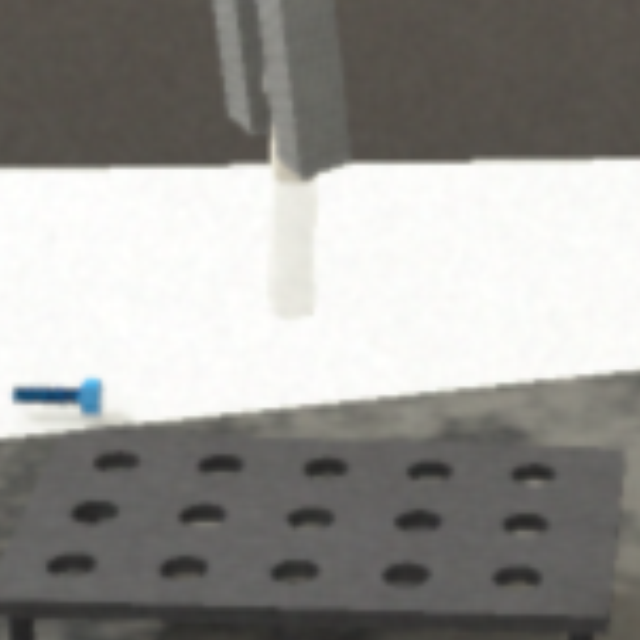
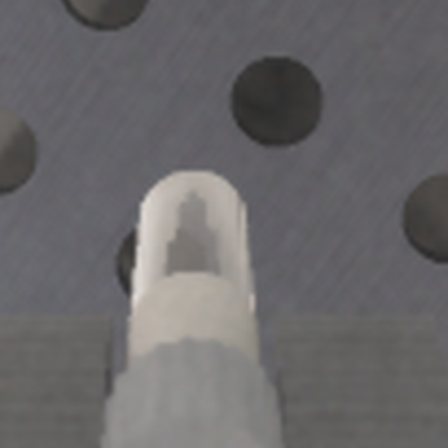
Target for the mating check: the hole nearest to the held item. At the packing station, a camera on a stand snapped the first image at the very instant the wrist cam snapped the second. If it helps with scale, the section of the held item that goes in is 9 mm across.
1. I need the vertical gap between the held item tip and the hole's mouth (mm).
45 mm

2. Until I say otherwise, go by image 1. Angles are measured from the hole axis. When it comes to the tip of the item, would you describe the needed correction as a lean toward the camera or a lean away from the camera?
Toward

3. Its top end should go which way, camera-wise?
Away from the camera.

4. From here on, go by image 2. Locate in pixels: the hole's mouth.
(276, 102)

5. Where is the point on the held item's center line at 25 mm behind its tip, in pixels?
(193, 310)

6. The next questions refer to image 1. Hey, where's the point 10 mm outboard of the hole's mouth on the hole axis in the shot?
(309, 475)

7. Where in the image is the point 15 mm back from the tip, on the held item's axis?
(293, 243)

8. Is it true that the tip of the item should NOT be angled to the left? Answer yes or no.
yes

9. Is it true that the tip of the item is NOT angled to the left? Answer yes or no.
no

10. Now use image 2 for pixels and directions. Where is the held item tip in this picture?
(193, 219)

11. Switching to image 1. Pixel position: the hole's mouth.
(310, 518)

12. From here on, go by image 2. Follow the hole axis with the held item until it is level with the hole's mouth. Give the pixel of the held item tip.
(227, 102)

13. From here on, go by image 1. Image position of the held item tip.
(292, 310)

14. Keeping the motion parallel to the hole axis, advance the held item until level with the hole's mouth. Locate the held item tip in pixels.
(298, 508)

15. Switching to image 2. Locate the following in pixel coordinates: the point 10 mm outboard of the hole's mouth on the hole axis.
(272, 124)

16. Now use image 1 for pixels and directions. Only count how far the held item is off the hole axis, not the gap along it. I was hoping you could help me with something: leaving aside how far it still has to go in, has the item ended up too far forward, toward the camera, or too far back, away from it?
back

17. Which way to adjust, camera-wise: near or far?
Near.

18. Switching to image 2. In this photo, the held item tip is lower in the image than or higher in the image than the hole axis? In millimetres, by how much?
0 mm
